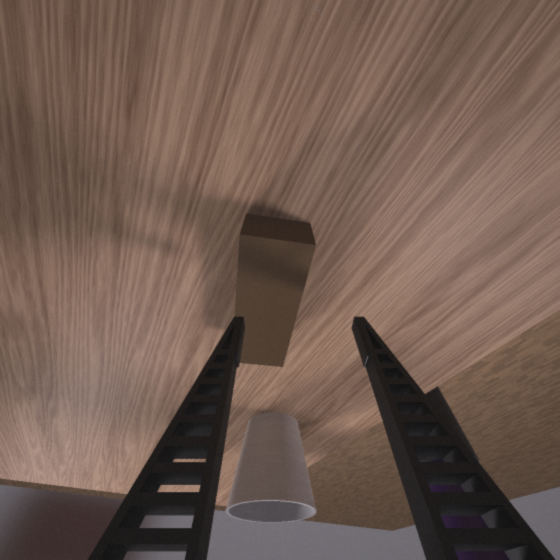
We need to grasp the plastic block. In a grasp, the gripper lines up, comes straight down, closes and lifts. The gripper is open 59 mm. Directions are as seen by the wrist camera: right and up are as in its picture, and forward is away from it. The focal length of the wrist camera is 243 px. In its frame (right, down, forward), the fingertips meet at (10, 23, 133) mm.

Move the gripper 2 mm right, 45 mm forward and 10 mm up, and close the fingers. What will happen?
A finger hits the plastic block on the way in.
